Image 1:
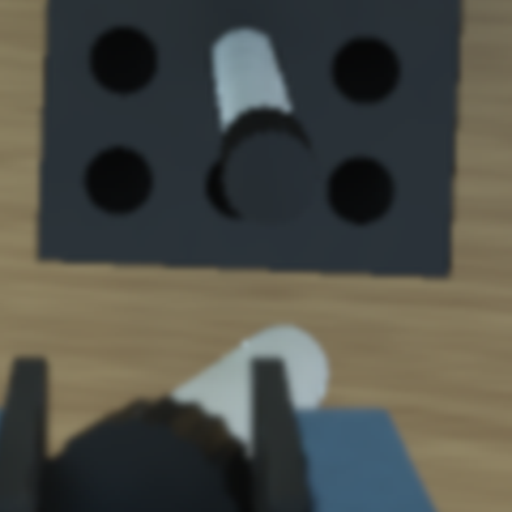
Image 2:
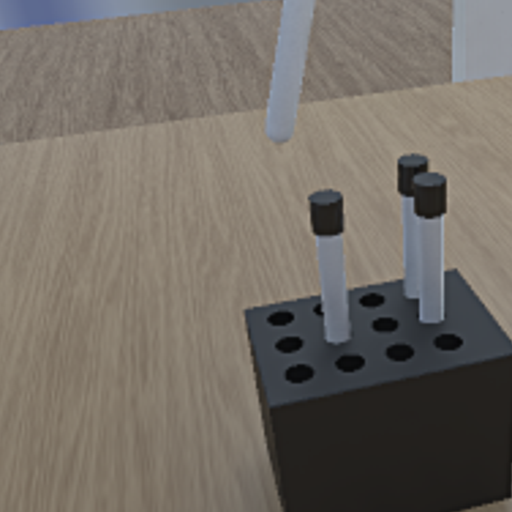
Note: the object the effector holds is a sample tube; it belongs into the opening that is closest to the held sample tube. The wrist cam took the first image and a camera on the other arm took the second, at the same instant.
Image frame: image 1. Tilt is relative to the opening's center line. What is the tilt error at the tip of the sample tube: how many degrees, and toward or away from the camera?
20° away from the camera

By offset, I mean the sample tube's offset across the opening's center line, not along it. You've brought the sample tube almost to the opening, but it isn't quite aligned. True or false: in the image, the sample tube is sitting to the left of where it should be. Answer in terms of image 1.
False

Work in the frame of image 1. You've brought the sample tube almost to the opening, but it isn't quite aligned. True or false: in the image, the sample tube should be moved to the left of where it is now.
True

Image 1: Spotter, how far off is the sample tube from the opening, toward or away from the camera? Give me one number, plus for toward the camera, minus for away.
+3.8 mm

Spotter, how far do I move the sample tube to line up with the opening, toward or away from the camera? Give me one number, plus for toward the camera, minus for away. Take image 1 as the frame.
-3.8 mm

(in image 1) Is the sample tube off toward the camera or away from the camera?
toward the camera

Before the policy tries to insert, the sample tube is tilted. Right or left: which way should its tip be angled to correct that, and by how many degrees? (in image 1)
Left, 6 degrees
